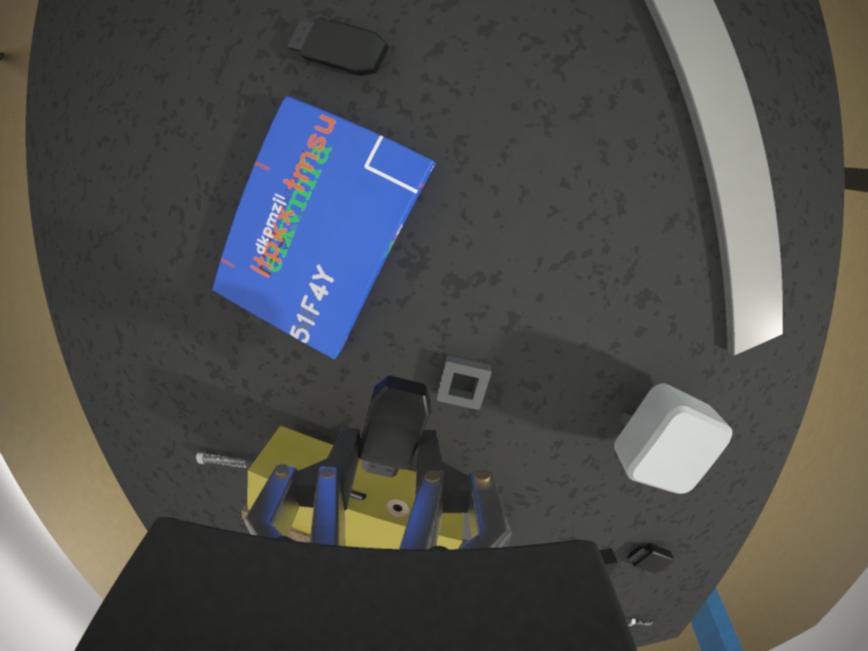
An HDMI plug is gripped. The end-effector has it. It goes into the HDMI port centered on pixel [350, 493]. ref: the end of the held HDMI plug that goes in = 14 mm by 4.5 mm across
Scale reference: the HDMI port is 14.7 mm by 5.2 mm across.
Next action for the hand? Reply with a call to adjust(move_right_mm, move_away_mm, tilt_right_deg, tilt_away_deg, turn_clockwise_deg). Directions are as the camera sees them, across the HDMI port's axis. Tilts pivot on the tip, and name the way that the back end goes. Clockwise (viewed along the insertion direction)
adjust(-8.9, 8.6, 0, 5, 6)
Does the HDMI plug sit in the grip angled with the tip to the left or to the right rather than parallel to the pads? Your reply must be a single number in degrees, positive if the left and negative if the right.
16
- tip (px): (379, 471)
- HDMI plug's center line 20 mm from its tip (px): (390, 435)
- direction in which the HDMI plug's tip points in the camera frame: [-0.28, 0.85, 0.44]
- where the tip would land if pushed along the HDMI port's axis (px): (365, 512)
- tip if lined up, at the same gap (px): (361, 450)
